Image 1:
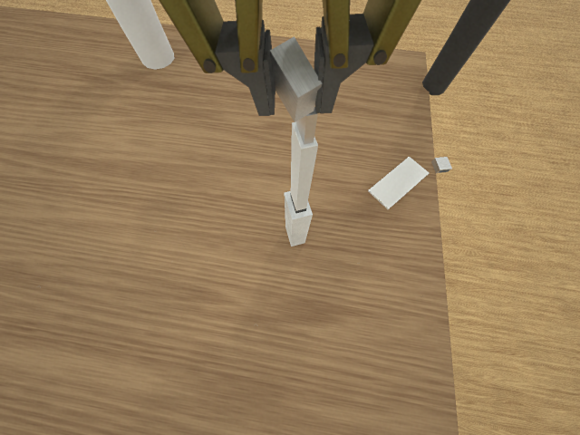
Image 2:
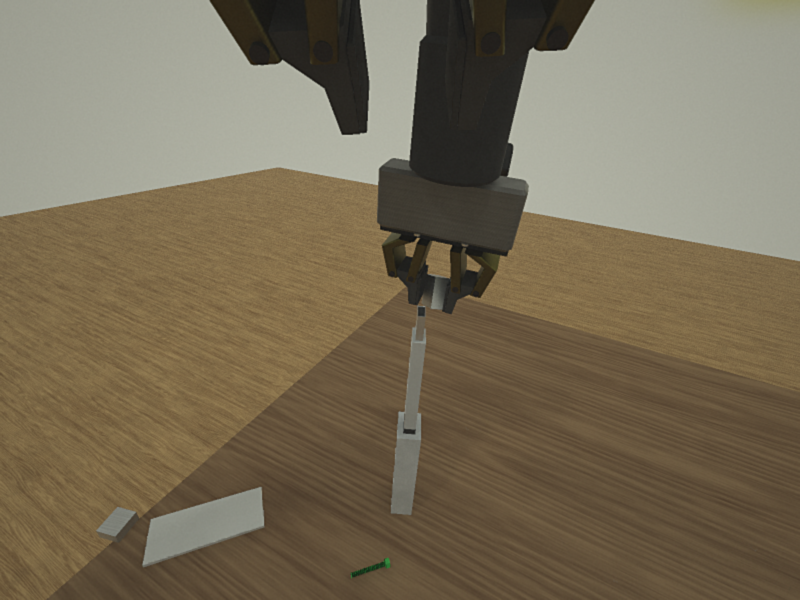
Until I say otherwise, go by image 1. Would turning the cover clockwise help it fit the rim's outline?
Yes.
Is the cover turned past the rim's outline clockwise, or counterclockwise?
counterclockwise
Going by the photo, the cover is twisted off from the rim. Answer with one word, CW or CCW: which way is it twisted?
CCW
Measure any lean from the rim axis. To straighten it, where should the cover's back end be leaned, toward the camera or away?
It should be leaned away from the camera.
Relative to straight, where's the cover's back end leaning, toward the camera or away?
It's leaning toward the camera.
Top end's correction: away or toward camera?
away
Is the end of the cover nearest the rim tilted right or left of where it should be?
left
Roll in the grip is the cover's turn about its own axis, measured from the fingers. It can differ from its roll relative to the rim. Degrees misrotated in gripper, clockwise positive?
-29.8°
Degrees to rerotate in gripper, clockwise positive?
+29.8°
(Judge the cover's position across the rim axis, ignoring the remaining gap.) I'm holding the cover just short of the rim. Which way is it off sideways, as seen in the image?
Left.
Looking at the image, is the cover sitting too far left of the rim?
Yes
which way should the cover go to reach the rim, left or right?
right
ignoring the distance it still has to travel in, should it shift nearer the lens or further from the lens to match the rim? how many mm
further from the lens, 3 mm
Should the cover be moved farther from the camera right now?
Yes
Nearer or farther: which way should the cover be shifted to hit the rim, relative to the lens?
Farther
